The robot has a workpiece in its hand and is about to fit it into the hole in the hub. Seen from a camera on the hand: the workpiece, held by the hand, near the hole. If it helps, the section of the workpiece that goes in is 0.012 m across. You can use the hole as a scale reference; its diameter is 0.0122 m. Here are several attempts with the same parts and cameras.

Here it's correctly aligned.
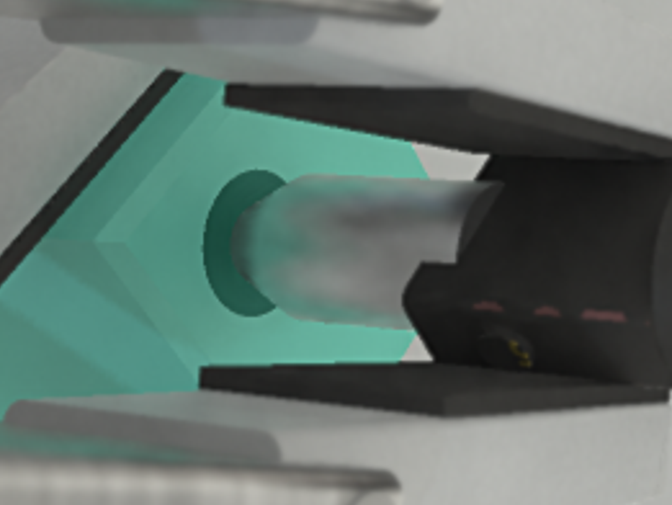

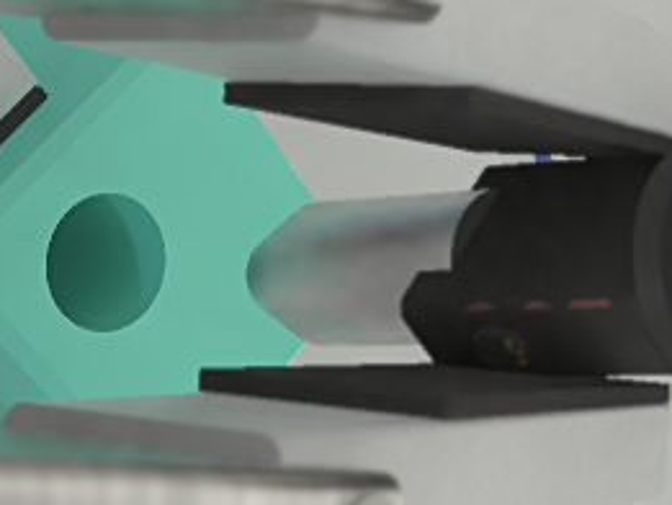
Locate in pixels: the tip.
[275, 275]
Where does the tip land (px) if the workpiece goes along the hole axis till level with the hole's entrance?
[139, 264]
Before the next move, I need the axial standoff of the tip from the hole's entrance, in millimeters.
16.8 mm

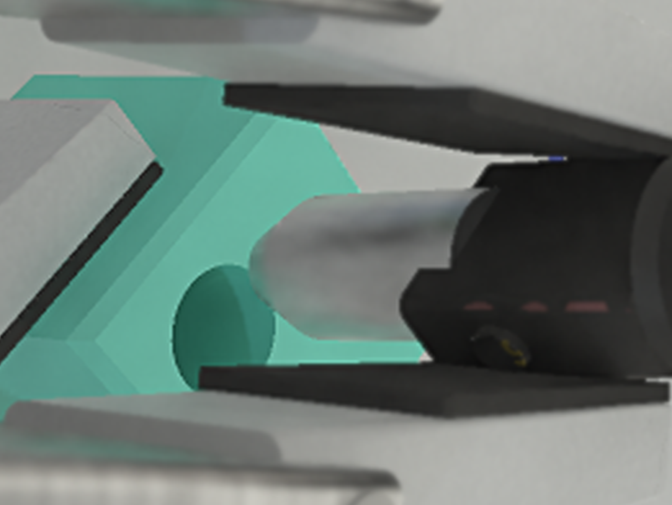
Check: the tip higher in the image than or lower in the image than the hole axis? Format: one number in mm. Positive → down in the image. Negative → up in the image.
-5.9
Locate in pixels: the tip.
[277, 268]
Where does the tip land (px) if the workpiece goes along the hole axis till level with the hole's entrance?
[181, 260]
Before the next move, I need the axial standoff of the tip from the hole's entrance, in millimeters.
11.2 mm
